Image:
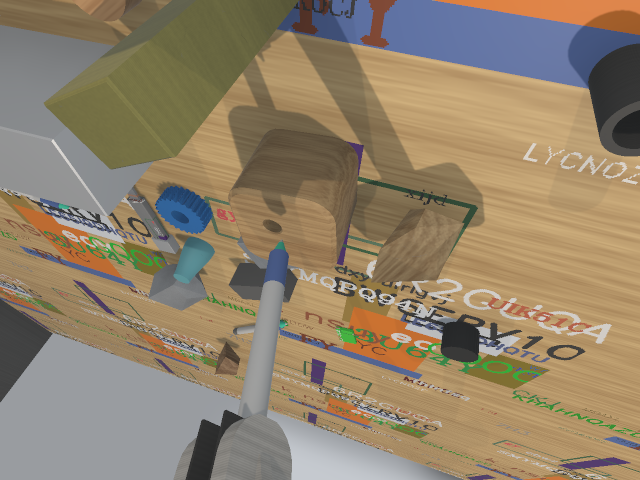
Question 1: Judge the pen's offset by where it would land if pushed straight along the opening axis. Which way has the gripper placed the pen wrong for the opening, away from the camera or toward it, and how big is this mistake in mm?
Toward the camera, 9.9 mm.
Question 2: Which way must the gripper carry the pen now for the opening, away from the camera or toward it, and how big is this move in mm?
Away from the camera, 9.9 mm.
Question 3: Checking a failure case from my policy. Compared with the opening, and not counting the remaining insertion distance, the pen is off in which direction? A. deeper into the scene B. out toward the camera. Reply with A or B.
B
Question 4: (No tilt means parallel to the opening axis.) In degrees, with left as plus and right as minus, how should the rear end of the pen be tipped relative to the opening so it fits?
+9°
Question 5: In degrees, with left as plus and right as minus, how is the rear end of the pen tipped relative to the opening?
-9°
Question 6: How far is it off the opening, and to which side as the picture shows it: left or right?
6.0 mm to the right
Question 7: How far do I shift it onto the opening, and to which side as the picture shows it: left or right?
6.0 mm to the left
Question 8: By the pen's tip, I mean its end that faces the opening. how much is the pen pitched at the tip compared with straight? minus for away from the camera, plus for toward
-18°
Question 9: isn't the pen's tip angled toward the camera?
no
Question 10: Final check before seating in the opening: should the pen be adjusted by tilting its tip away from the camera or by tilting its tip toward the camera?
It should be adjusted by tilting its tip 18° toward the camera.
